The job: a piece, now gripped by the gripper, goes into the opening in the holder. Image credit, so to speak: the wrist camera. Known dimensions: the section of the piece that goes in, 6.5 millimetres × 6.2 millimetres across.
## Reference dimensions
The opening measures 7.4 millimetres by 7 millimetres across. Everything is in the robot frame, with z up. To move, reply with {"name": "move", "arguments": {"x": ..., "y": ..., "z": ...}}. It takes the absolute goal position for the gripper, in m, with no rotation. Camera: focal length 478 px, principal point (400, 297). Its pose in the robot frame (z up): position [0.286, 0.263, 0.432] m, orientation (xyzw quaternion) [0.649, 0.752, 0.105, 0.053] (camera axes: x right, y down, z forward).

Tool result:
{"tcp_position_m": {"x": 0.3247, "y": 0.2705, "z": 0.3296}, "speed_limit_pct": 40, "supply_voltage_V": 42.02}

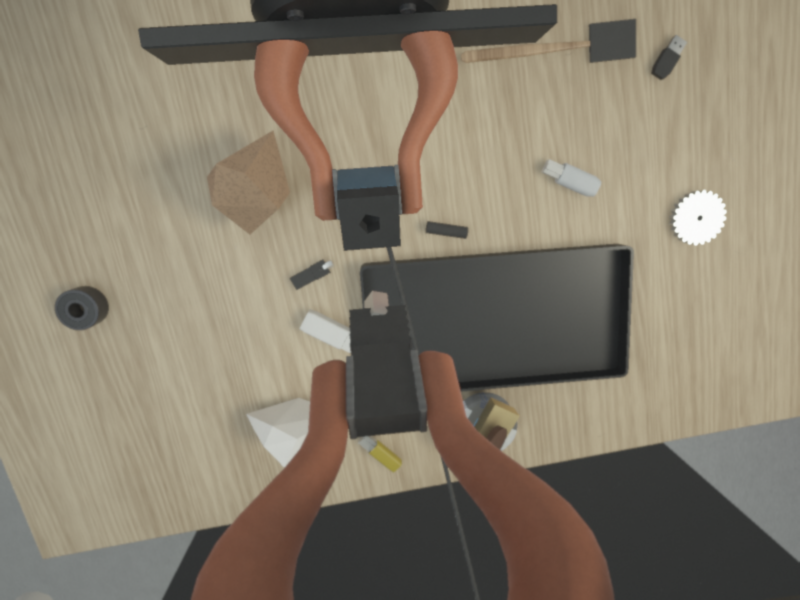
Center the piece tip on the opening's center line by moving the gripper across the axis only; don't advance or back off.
{"name": "move", "arguments": {"x": 0.3246, "y": 0.2704, "z": 0.3297}}

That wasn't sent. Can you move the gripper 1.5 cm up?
{"name": "move", "arguments": {"x": 0.3247, "y": 0.2705, "z": 0.3446}}
